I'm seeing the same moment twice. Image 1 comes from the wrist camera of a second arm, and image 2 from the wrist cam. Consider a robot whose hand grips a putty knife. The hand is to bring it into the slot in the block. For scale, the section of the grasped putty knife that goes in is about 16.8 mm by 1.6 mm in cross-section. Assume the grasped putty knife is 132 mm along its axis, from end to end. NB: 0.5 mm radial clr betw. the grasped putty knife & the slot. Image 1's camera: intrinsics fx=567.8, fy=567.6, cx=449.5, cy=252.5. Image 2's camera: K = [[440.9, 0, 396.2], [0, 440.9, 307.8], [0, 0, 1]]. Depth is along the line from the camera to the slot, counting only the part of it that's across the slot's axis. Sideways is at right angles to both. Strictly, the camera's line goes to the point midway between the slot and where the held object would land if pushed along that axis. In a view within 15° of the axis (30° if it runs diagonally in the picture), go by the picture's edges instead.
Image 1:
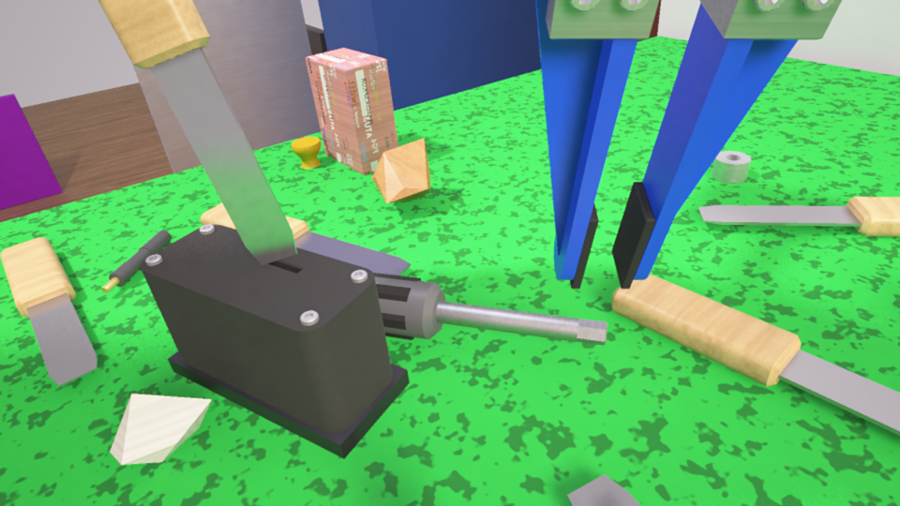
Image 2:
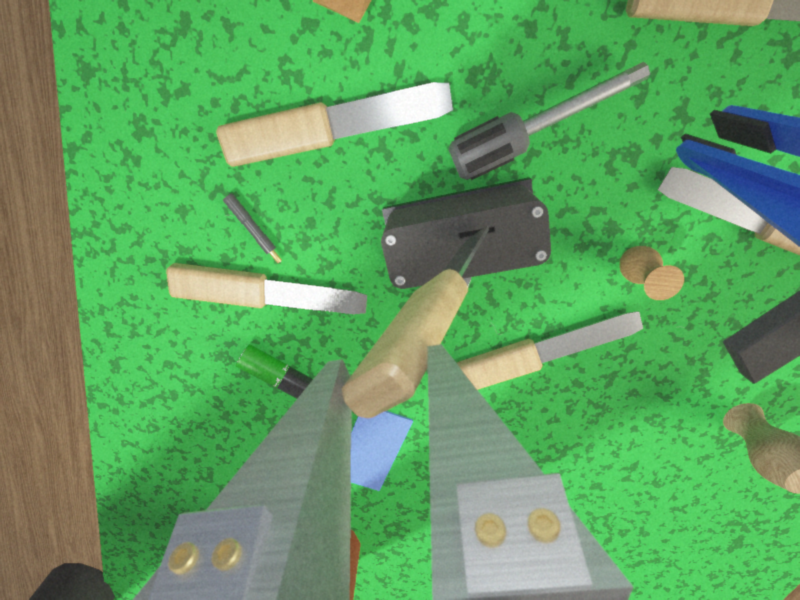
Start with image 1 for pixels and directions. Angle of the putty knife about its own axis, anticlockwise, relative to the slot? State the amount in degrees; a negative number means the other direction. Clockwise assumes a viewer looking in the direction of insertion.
30
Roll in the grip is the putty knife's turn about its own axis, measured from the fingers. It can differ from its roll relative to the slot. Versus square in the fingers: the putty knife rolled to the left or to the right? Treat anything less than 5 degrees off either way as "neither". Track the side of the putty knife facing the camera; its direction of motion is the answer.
right
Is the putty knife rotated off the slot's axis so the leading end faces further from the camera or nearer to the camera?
nearer
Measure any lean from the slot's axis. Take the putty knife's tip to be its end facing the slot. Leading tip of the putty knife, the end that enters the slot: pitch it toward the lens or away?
Away
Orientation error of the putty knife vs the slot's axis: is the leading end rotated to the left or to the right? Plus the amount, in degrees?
10 degrees right
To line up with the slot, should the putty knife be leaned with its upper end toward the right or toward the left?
Its upper end should be leaned toward the right.
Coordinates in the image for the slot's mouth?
(280, 264)
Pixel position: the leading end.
(279, 259)
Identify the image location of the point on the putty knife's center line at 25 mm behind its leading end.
(244, 191)
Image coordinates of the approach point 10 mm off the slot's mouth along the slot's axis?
(273, 239)
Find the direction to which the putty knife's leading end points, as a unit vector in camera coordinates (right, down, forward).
[0.33, 0.87, 0.37]
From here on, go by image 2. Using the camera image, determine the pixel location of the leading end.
(477, 233)
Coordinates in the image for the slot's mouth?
(476, 232)
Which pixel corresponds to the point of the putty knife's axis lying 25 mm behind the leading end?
(466, 250)
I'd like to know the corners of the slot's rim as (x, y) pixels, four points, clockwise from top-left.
(459, 233), (494, 227), (494, 231), (460, 238)
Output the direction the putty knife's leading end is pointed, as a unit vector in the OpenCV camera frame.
[0.35, -0.46, 0.82]
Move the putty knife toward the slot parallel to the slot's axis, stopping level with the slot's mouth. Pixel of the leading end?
(477, 232)
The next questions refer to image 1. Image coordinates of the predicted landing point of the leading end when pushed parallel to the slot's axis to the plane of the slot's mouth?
(280, 264)
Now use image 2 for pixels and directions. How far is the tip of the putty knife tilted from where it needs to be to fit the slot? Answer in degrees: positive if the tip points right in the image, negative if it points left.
+17°
